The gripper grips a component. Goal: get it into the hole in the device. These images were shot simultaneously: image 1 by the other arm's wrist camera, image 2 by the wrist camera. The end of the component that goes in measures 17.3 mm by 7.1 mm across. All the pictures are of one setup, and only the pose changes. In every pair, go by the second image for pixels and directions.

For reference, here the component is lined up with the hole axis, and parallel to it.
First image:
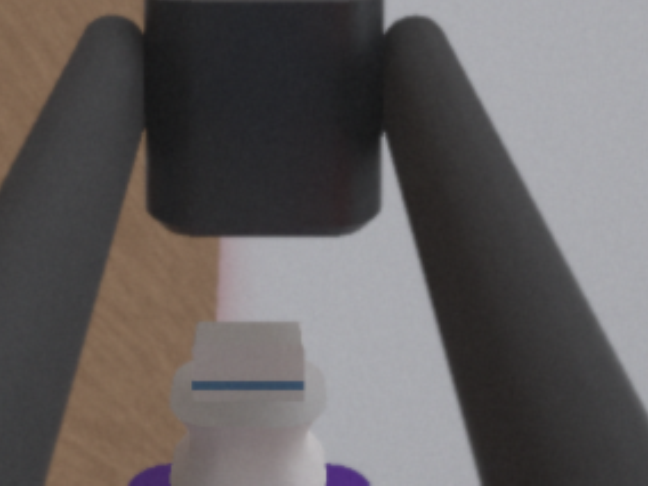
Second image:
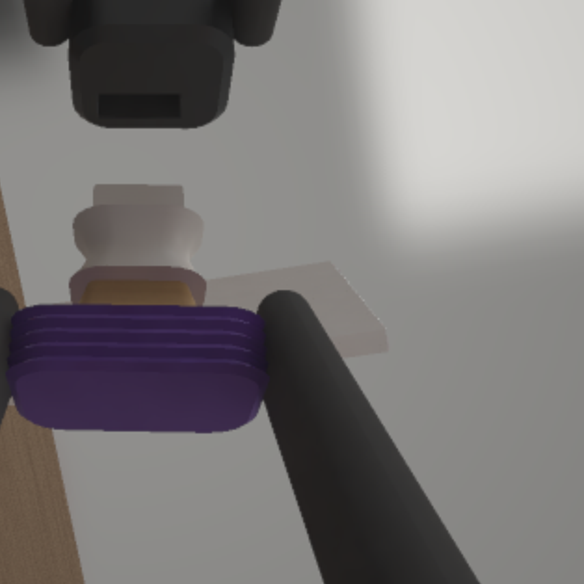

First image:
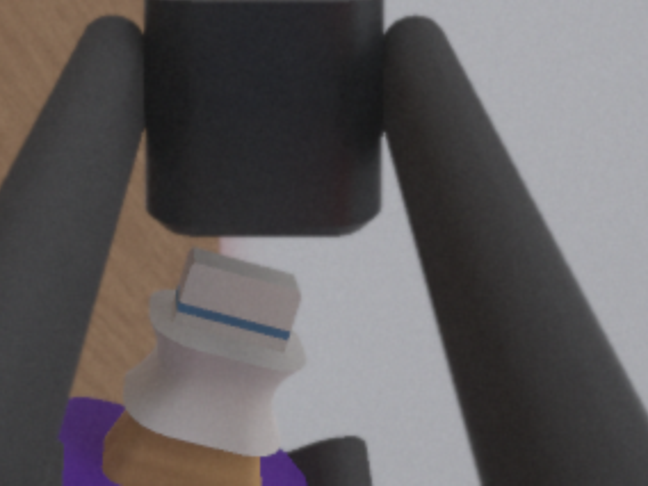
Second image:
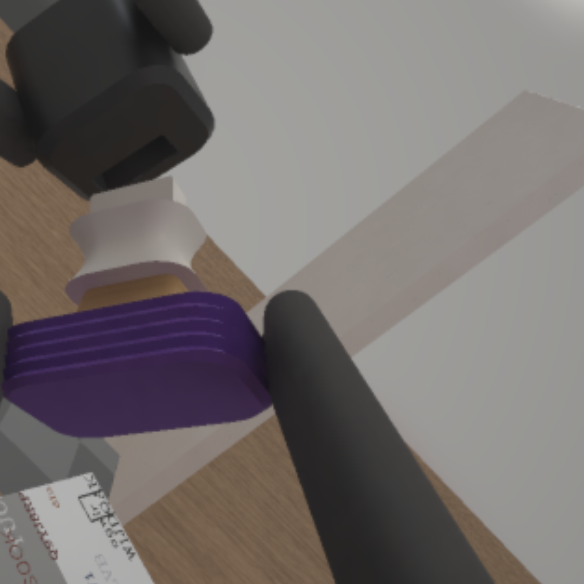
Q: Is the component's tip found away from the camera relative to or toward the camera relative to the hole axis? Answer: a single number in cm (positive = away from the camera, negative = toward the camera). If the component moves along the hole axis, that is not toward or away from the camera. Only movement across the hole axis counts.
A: -0.45

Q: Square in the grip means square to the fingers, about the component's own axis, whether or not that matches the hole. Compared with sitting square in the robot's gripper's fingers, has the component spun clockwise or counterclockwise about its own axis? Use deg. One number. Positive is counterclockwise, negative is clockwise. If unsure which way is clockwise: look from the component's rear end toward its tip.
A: 23

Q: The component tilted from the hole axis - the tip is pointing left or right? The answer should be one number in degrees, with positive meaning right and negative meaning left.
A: 18

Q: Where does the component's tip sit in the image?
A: (138, 194)

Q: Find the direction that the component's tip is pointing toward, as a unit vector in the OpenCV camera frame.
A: [0.03, -0.83, 0.55]

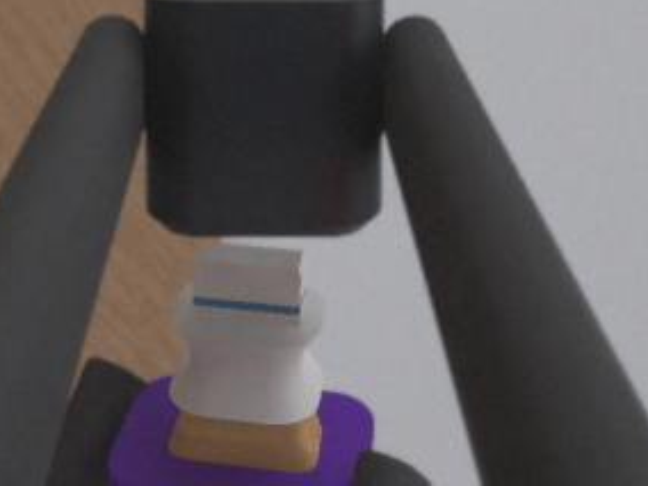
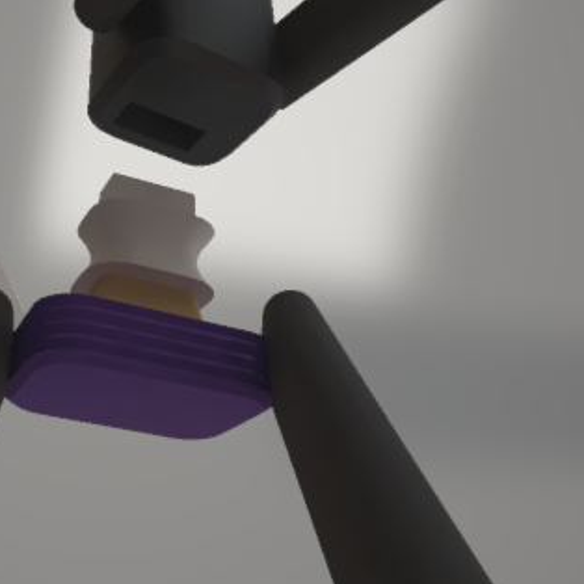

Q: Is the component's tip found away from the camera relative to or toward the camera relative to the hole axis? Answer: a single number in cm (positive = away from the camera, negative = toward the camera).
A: 0.41

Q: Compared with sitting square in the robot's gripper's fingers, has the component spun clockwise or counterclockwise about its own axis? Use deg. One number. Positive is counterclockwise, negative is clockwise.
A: -21

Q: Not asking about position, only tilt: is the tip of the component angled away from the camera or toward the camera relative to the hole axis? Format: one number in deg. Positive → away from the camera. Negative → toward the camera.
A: -2

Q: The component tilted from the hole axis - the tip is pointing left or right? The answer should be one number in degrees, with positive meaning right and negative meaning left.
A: 3

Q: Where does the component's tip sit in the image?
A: (147, 191)

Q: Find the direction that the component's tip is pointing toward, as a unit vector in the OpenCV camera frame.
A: [0.08, -0.85, 0.51]
